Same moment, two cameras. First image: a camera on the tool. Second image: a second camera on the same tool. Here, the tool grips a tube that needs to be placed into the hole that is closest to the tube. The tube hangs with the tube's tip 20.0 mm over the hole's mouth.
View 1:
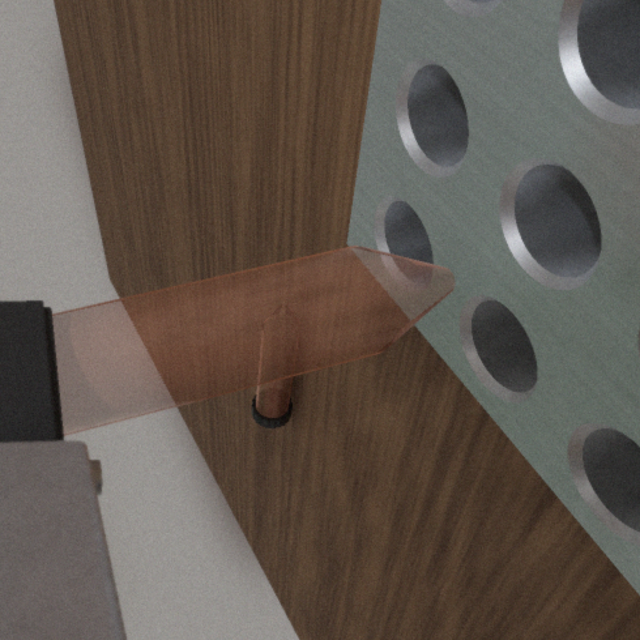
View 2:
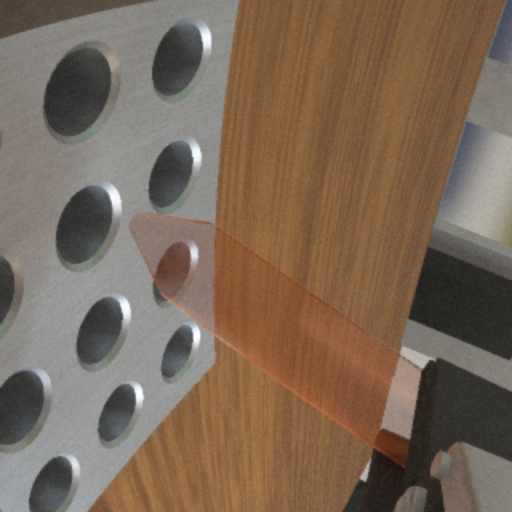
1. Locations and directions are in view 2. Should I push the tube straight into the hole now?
Not yet. Tilt the tube's tail end 12 degrees up in the image and 7 degrees toward the camera, pivoting on its tip. Shift the tube 6.4 mm down in the image and 4.0 mm away from the camera. Then push it straight in.
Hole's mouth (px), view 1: (546, 225)
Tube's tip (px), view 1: (444, 280)
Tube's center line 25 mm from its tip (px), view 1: (343, 305)
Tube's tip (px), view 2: (136, 221)
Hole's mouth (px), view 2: (89, 226)
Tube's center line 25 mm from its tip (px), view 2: (199, 268)
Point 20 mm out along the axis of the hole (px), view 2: (134, 245)
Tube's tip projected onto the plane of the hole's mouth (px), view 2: (90, 202)
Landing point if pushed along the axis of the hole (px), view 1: (532, 248)
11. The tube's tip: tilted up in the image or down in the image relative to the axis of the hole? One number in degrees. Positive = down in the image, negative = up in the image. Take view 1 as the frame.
6
